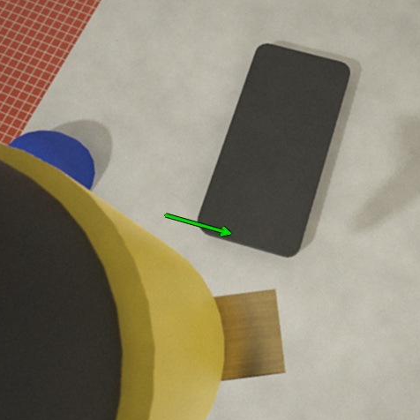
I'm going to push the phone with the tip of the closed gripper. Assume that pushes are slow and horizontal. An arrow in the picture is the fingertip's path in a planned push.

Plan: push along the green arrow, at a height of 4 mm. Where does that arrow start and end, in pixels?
From (166, 215) to (229, 233)

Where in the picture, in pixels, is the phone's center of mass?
(277, 146)

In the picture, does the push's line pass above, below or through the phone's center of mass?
Below it

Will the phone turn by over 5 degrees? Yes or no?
Yes
